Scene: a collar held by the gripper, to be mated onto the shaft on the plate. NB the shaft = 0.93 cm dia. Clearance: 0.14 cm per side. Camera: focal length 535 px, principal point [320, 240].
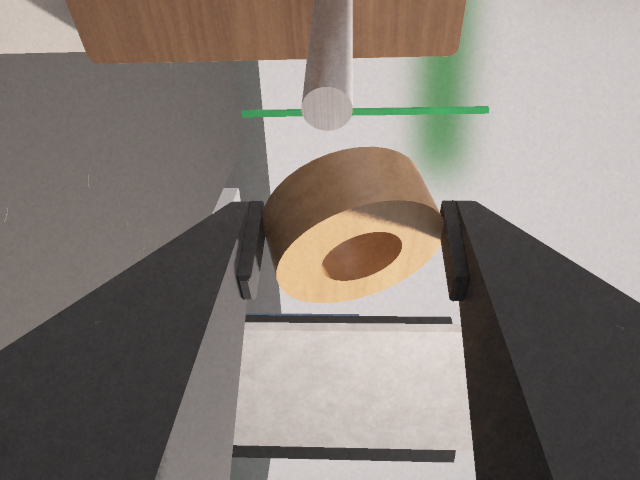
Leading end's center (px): [342, 205]
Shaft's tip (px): [326, 109]
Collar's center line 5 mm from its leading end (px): [352, 231]
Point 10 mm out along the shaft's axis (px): [325, 143]
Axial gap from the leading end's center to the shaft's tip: 24 mm
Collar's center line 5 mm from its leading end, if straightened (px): [341, 228]
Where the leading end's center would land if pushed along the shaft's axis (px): [343, 113]
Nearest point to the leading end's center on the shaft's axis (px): [321, 200]
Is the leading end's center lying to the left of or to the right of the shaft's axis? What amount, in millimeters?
Right, 3 mm
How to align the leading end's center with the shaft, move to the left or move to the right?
Left
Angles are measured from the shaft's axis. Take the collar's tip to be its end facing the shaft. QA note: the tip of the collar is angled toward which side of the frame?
Left
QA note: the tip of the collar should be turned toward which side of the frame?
Right
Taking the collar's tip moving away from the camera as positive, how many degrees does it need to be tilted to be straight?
8°
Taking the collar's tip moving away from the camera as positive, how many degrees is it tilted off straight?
-8°
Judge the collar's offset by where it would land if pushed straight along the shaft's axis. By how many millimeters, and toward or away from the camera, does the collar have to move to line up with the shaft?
1 mm toward the camera.
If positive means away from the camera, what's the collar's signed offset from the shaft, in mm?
+1 mm
